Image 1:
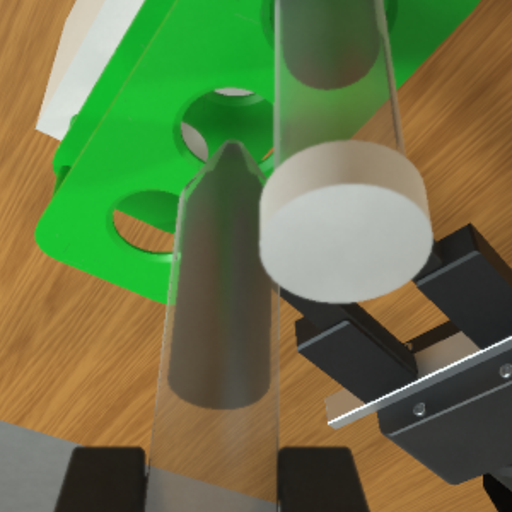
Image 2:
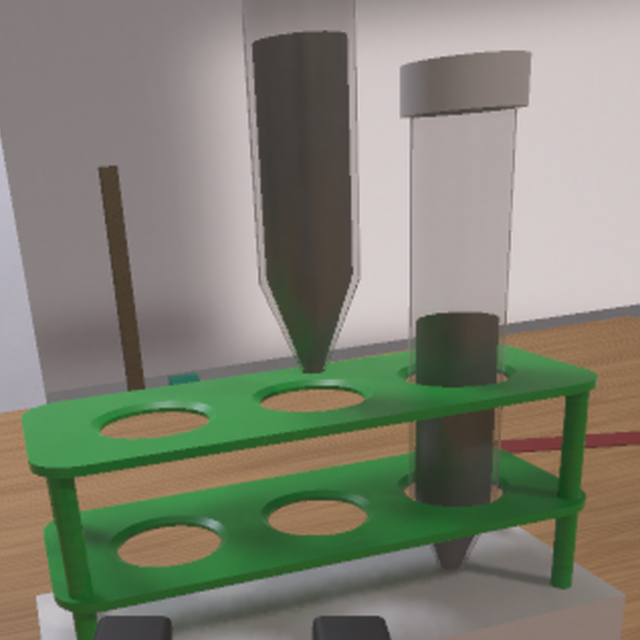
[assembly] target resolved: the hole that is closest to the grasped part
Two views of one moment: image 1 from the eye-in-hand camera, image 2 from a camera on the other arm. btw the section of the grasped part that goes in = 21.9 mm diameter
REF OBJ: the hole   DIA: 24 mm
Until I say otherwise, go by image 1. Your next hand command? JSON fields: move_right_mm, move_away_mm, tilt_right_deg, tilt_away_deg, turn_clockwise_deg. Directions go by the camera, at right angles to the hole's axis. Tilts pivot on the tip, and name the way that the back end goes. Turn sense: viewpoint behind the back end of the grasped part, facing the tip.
{"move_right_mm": -0.5, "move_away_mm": 0.2, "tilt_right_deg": 0, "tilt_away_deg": 1, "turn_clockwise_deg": 0}
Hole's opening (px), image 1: [231, 134]
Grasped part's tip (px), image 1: [232, 148]
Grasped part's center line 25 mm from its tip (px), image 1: [228, 225]
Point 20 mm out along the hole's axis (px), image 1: [228, 193]
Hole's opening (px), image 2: [311, 394]
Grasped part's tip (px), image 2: [313, 371]
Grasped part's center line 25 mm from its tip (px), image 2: [308, 255]
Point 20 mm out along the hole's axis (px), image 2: [308, 304]
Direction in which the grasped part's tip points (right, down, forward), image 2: [0.07, 0.92, 0.38]
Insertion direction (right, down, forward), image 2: [0.08, 0.92, 0.39]
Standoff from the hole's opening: 5.4 mm
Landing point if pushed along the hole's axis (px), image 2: [314, 394]
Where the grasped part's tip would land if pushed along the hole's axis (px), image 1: [233, 133]

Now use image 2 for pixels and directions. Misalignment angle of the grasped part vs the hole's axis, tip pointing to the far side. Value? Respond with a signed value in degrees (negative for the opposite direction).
-0.7
